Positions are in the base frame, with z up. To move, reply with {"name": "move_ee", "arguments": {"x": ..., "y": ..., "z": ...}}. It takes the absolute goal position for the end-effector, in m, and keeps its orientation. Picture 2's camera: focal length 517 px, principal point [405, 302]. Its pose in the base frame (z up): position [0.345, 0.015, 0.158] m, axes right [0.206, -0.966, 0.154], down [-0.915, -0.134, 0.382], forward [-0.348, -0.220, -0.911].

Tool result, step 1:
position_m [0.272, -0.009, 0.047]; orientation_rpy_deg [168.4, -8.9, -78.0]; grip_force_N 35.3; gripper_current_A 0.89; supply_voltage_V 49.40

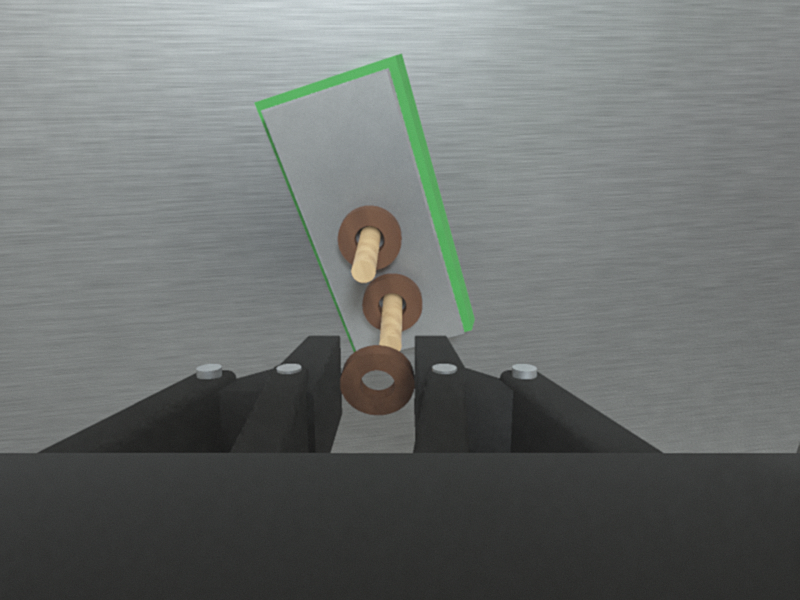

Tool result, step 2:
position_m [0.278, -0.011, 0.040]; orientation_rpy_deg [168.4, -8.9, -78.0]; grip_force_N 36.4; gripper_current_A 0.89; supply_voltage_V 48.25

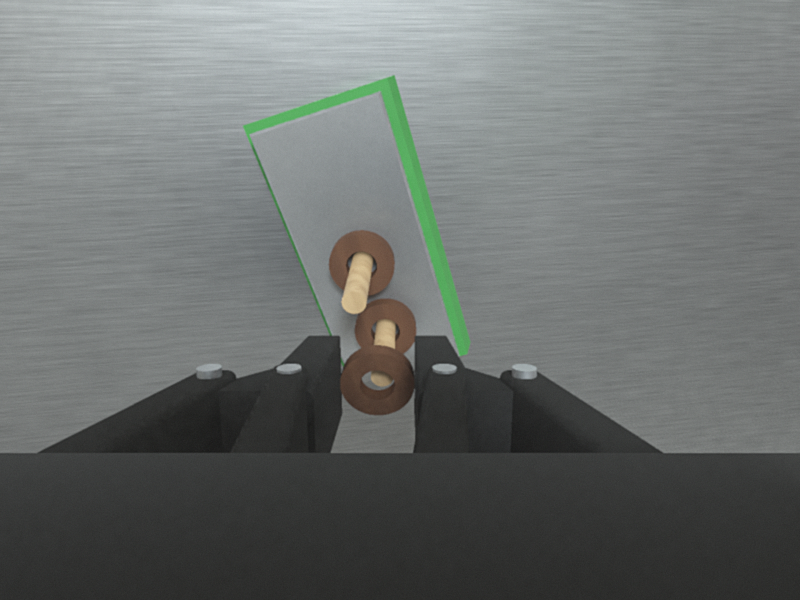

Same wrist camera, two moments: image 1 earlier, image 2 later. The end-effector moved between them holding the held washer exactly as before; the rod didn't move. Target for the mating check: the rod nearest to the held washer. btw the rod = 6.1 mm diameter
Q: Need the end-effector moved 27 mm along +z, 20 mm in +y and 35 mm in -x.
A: {"name": "move_ee", "arguments": {"x": 0.243, "y": 0.009, "z": 0.067}}

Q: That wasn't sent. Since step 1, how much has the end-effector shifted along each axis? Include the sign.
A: [0.006, -0.002, -0.007]

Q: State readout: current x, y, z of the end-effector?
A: [0.278, -0.011, 0.040]
